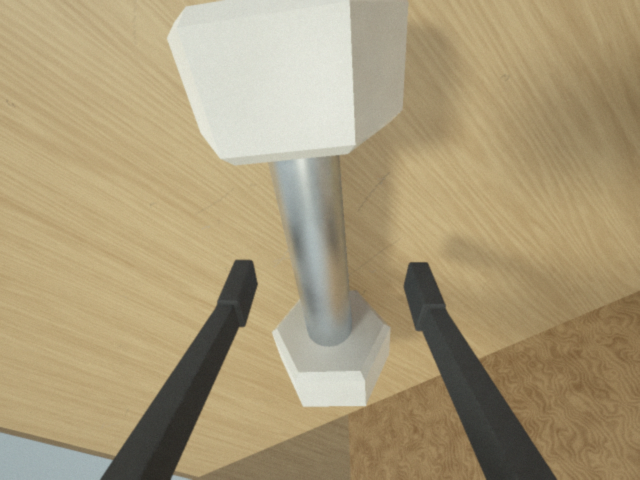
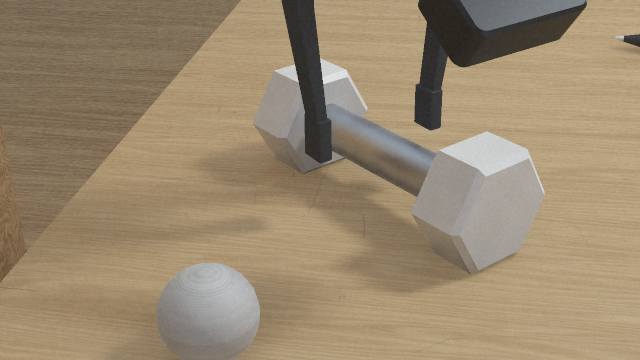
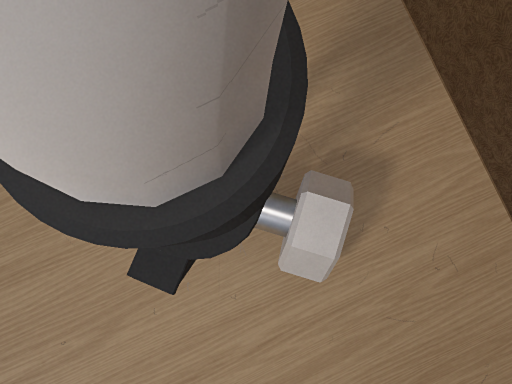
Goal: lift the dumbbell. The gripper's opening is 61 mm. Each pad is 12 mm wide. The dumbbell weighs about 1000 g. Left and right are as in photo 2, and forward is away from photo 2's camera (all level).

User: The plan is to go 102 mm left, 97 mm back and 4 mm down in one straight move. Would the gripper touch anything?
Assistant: Yes.
